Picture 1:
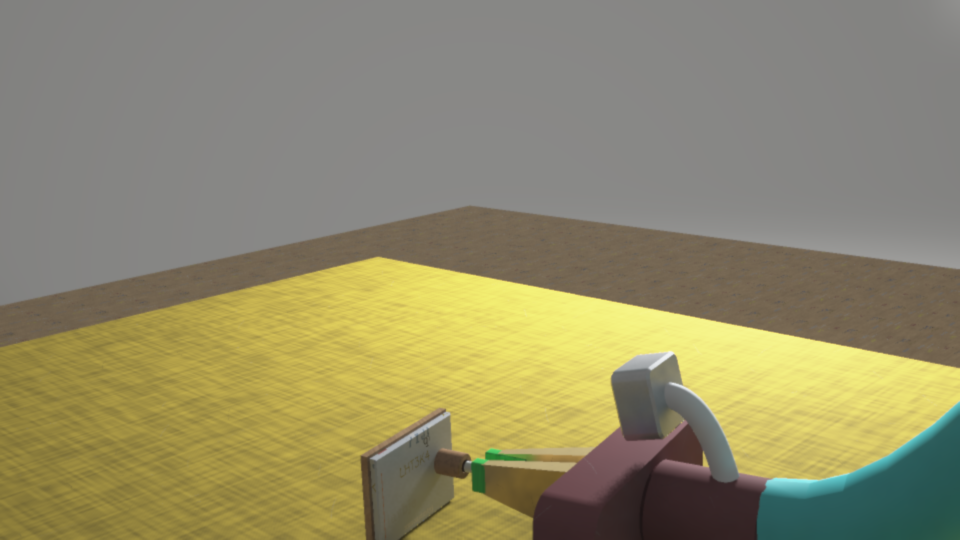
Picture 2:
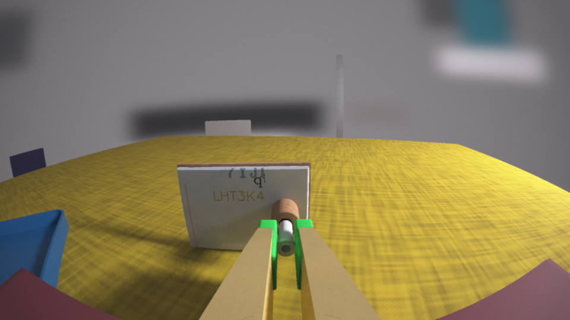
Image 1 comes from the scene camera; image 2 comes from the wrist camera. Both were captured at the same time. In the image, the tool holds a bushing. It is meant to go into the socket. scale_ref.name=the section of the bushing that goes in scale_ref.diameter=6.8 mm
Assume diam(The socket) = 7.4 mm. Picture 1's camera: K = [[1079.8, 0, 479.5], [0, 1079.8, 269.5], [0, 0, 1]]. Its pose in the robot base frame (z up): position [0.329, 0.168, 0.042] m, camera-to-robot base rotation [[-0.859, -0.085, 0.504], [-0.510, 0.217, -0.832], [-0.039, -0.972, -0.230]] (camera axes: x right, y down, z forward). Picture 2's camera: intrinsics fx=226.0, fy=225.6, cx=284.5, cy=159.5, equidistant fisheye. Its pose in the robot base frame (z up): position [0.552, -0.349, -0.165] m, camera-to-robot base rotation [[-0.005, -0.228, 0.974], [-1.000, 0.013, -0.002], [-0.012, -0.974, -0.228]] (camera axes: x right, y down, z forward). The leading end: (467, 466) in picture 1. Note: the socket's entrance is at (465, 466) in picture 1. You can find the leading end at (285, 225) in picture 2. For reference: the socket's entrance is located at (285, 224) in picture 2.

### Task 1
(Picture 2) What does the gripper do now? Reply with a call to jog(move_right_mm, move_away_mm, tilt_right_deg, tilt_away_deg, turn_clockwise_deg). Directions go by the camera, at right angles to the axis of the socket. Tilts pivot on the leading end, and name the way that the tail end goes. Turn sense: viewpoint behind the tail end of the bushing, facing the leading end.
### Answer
jog(-0.1, -0.1, 0, 0, 0)
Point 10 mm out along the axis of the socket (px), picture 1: (479, 469)
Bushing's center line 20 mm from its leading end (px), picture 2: (286, 247)
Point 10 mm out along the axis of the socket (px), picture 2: (285, 234)
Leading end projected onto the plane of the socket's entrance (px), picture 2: (285, 224)
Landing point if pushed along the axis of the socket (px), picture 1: (465, 466)
